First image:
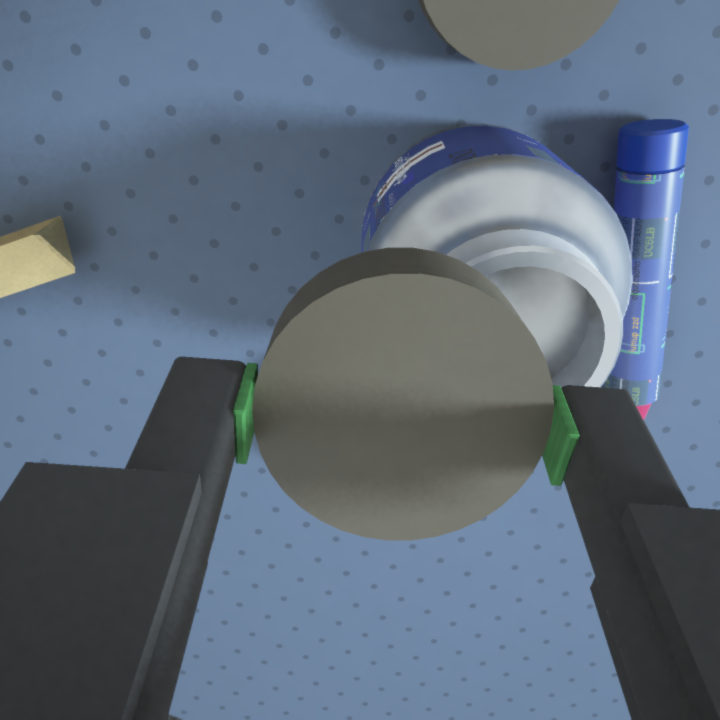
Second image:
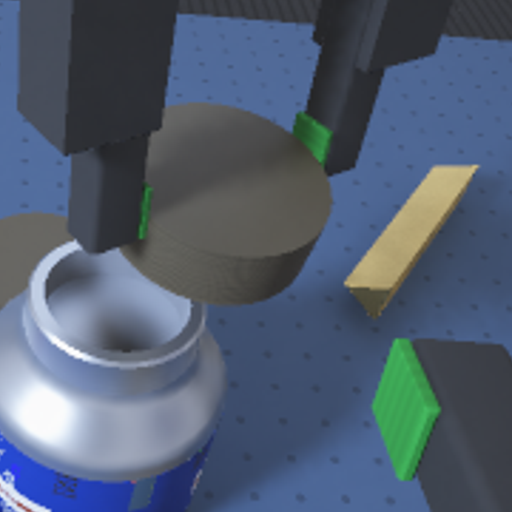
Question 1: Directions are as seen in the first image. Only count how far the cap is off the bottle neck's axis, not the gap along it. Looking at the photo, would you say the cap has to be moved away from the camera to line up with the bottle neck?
Yes

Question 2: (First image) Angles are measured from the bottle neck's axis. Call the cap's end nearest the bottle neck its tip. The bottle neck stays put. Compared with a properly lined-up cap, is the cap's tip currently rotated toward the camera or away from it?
The tip is rotated 6° away from the camera.

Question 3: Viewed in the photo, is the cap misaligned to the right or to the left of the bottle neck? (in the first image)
Left

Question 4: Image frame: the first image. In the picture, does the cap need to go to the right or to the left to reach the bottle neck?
It needs to go to the right.

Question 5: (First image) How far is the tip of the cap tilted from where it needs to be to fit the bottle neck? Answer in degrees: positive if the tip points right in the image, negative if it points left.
-2°

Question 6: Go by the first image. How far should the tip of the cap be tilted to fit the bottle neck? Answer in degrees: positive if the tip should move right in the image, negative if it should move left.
+2°

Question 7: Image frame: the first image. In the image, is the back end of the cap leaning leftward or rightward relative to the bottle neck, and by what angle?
Rightward, 2°
